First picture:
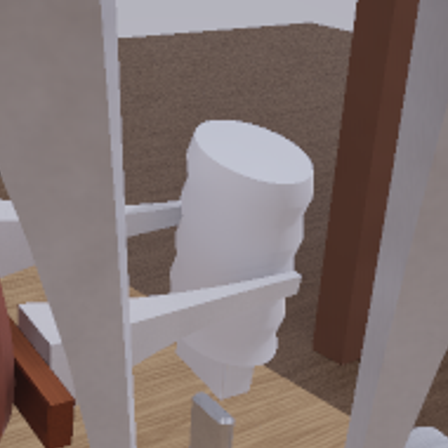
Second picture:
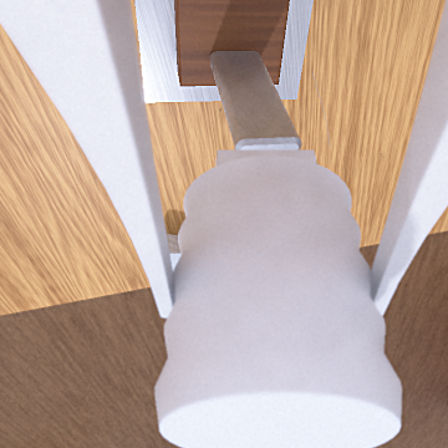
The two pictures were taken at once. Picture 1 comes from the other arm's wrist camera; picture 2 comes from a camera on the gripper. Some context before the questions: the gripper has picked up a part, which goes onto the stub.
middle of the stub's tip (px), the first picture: x=213, y=404
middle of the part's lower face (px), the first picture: x=211, y=371
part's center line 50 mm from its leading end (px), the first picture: x=240, y=219
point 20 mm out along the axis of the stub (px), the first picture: x=217, y=346
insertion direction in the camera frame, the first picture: [-0.04, 0.86, 0.51]
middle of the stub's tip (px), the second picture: x=269, y=149
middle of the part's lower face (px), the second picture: x=265, y=166
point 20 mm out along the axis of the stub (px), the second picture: x=286, y=192
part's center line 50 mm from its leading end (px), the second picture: x=273, y=326
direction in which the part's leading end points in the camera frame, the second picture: [0.01, -0.74, 0.67]
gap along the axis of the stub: 15 mm
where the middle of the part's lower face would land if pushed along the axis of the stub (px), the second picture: x=254, y=135
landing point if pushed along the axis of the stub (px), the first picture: x=208, y=415
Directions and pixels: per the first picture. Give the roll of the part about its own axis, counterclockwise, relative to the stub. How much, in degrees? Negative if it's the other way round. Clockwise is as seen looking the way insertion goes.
4
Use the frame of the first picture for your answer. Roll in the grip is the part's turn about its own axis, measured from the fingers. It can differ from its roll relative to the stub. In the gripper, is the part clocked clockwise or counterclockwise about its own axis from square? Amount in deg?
0°
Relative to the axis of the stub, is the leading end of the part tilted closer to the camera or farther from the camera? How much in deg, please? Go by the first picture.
farther, 9°
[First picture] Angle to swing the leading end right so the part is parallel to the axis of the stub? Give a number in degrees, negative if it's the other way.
5
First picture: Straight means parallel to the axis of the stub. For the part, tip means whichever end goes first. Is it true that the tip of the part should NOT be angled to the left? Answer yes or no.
yes
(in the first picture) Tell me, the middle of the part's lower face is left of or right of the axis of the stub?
left
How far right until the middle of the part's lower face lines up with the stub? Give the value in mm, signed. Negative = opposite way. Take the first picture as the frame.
1
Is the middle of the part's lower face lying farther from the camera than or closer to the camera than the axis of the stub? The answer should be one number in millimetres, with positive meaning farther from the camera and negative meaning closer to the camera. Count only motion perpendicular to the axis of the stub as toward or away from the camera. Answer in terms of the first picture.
-7
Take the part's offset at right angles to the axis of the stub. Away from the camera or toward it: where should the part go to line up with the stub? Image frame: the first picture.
Away from it
